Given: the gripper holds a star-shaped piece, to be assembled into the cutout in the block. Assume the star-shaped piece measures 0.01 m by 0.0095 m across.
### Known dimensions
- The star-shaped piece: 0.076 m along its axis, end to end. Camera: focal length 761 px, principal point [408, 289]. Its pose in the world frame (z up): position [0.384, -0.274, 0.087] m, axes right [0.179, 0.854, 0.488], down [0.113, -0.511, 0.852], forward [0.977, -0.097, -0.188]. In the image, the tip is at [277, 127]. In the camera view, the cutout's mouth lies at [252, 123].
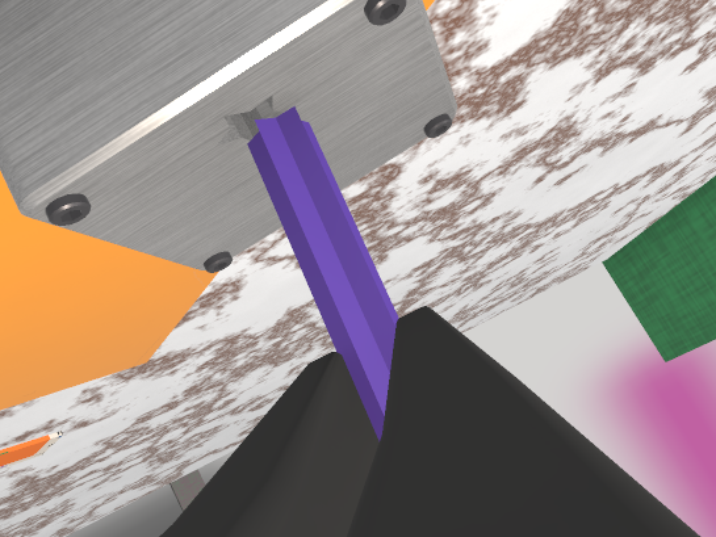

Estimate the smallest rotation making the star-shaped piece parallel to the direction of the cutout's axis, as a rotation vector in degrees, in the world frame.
[-4, 4, 0]
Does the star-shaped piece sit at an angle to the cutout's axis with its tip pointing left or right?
Right
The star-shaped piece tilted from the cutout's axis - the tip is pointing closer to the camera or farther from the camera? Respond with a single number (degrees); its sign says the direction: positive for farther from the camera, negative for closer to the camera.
4
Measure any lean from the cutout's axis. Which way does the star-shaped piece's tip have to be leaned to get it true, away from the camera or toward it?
Toward
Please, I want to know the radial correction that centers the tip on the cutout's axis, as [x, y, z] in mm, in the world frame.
[-0.1, -3.0, 0.0]
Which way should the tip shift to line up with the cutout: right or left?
Left
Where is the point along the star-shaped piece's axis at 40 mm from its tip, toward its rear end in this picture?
[384, 368]
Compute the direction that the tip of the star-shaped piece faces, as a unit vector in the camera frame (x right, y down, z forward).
[-0.41, -0.88, 0.25]
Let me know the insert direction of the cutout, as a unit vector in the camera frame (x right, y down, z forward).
[-0.49, -0.85, 0.19]
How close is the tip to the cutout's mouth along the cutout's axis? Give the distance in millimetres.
2.7 mm
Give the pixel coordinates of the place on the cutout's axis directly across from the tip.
[260, 138]
